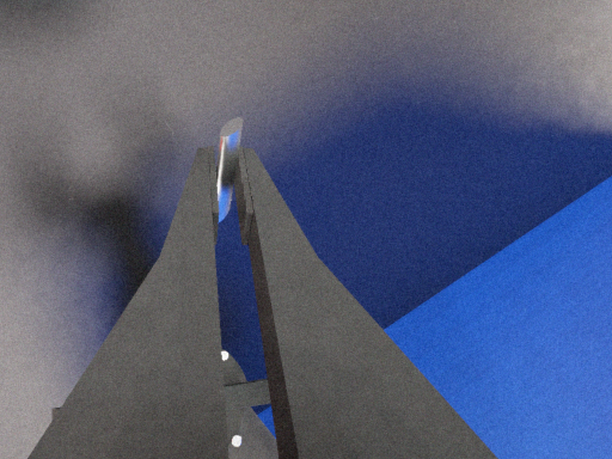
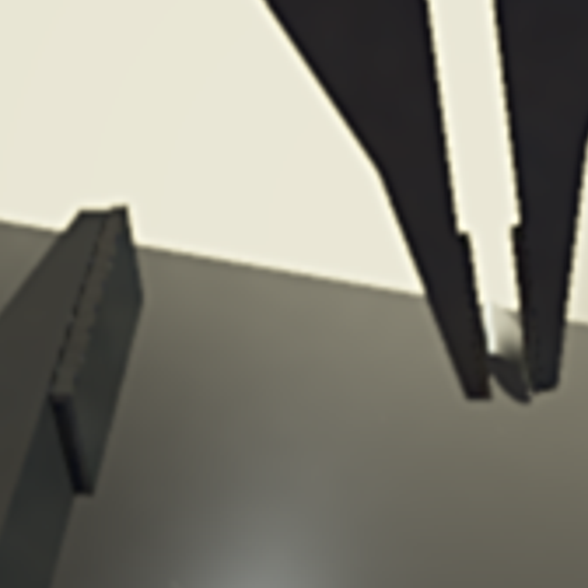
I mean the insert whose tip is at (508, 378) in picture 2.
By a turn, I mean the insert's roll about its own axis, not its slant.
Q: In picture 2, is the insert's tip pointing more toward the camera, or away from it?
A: toward

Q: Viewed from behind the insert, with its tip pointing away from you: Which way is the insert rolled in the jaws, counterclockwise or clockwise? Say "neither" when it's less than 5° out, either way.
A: clockwise

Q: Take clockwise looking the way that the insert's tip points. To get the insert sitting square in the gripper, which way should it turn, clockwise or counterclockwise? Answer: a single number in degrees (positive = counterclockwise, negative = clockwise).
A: 31

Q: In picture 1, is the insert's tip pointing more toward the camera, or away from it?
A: away

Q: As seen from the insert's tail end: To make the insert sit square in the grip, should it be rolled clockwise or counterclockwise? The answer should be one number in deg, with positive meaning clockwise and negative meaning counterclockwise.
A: -31

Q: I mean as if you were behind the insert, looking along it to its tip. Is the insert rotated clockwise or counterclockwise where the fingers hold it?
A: clockwise
